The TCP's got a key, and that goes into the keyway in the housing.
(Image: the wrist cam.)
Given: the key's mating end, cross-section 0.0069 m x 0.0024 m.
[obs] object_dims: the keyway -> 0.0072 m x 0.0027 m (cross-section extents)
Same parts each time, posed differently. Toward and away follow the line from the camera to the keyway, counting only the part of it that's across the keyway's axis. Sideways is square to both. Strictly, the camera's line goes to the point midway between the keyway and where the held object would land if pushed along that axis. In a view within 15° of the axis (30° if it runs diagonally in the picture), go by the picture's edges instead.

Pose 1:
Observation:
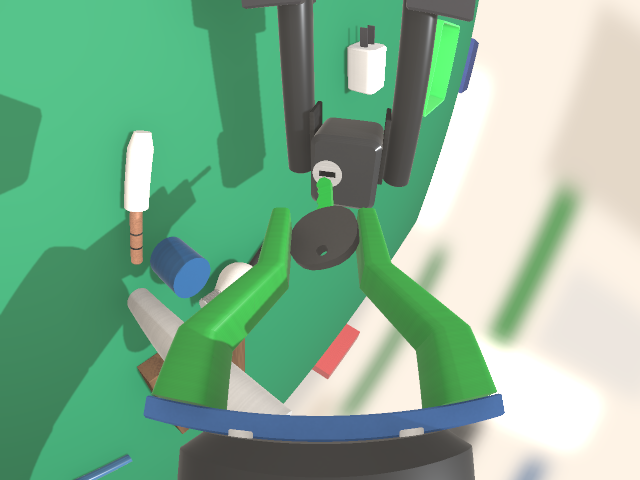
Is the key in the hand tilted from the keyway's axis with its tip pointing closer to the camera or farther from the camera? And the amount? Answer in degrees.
Closer, 3°

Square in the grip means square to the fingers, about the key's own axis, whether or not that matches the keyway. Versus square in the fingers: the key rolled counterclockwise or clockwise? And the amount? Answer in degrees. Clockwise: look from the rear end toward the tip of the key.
Counterclockwise, 22°

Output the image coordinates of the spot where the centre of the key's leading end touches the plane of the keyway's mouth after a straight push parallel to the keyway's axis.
[327, 170]

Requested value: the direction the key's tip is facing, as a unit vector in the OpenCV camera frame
[0.00, -0.76, 0.65]

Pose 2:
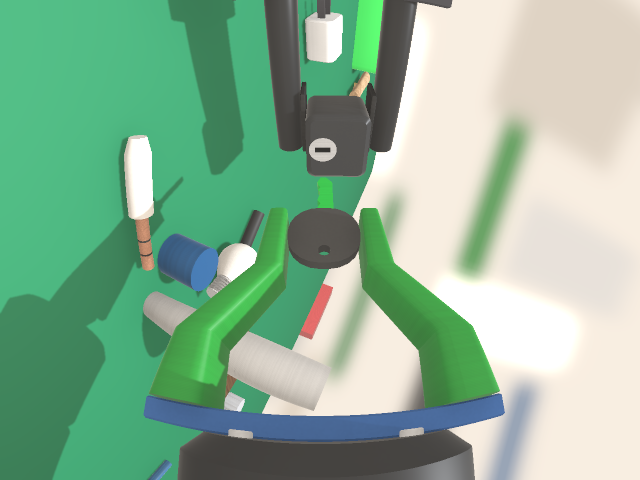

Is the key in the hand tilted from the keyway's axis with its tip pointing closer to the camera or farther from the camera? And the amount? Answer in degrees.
0°

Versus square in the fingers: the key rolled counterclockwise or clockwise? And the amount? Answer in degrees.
0°

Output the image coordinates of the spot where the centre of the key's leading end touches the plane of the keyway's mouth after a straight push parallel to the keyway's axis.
[322, 150]

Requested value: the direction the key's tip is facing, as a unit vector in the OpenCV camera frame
[0.00, -0.76, 0.65]

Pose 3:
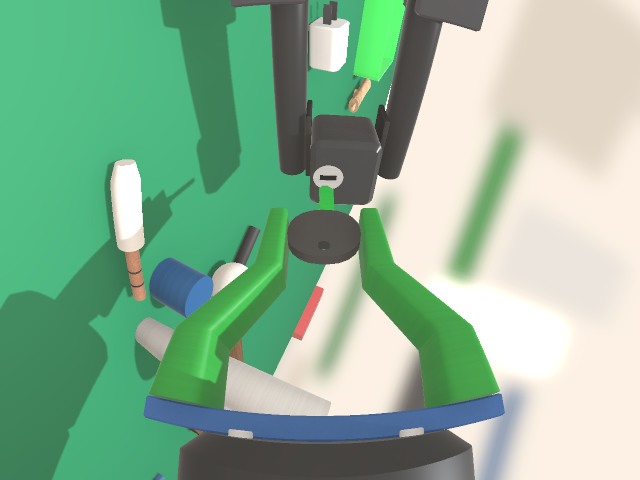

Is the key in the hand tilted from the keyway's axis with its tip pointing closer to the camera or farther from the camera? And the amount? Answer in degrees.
Farther, 9°

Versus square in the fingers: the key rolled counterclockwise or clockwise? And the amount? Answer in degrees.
0°

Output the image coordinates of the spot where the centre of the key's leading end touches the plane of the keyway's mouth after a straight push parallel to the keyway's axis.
[324, 177]

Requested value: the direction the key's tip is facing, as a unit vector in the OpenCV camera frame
[0.02, -0.65, 0.76]

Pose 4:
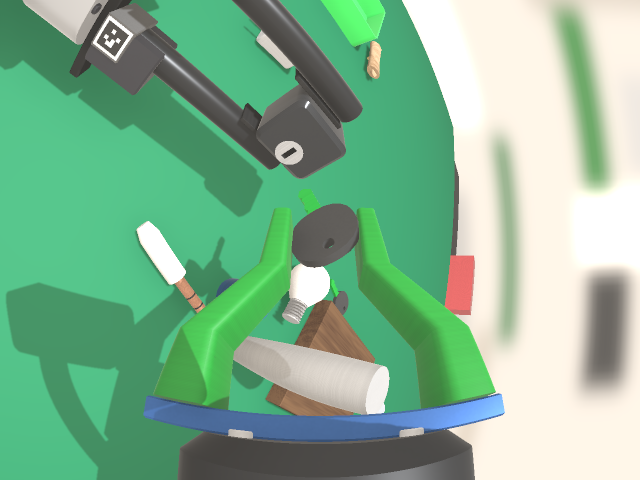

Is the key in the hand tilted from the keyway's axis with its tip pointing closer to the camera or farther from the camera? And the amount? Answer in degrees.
Farther, 14°

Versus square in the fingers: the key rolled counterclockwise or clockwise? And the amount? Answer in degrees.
Counterclockwise, 26°

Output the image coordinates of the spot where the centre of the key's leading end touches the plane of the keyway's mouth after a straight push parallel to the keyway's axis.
[304, 164]

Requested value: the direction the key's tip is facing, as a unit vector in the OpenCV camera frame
[-0.28, -0.58, 0.76]

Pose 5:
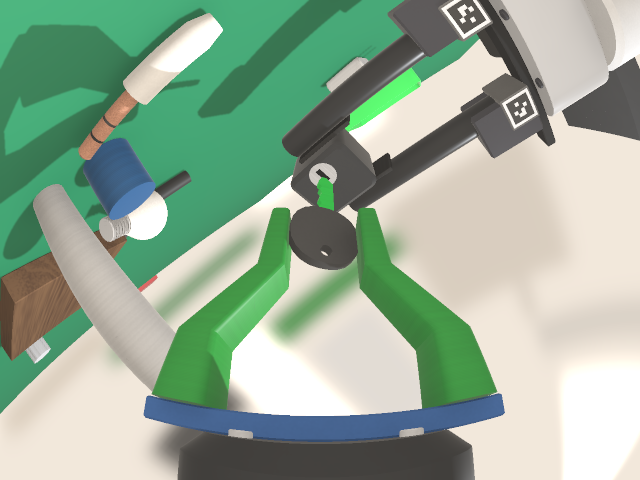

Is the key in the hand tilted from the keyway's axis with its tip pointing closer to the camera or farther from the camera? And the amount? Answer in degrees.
Closer, 8°

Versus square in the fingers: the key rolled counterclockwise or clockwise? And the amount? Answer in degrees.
Clockwise, 19°

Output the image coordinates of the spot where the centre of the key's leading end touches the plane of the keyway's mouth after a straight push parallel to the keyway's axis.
[324, 161]

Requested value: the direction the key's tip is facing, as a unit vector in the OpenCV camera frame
[0.00, -0.76, 0.65]

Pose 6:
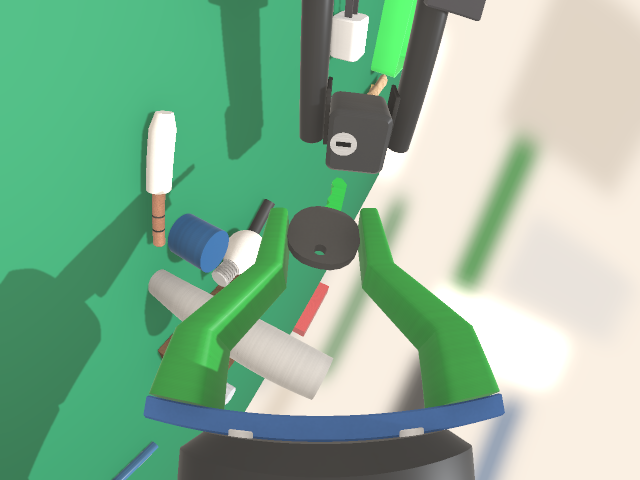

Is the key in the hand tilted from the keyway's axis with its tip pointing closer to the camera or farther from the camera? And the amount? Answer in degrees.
0°

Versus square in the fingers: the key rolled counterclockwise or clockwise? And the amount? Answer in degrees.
Clockwise, 8°

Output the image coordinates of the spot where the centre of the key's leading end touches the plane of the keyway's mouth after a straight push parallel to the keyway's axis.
[339, 144]

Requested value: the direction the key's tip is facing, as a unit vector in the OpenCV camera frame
[0.21, -0.75, 0.62]

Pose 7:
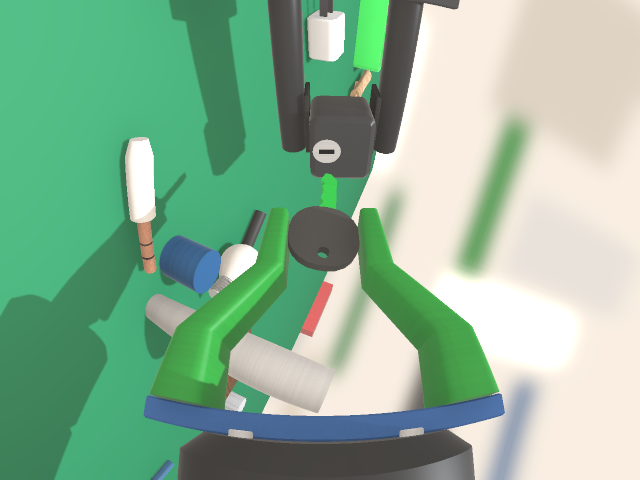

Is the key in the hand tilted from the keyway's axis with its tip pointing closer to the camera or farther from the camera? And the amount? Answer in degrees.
Closer, 4°

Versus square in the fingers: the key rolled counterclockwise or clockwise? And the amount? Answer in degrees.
Clockwise, 9°

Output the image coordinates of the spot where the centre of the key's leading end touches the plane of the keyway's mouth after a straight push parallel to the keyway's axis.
[326, 147]

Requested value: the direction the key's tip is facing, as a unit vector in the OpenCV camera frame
[0.06, -0.81, 0.58]

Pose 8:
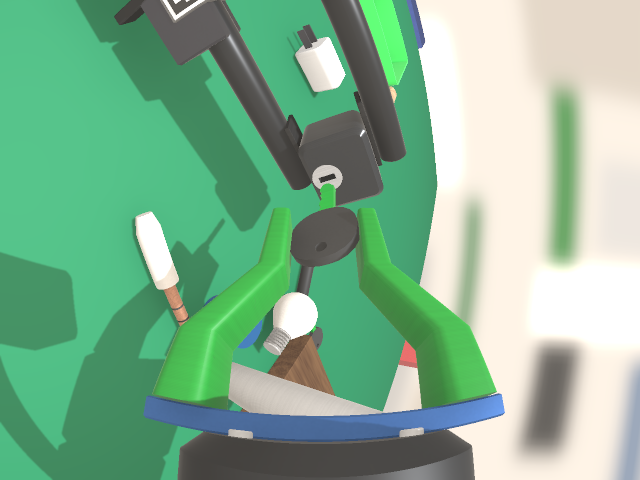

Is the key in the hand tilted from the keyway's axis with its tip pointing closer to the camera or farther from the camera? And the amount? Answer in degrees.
0°

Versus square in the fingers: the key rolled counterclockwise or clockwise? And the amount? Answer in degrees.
Counterclockwise, 22°

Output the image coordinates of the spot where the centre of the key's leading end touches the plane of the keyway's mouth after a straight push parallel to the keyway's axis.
[327, 178]

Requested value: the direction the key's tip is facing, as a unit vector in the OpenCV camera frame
[0.05, -0.68, 0.73]
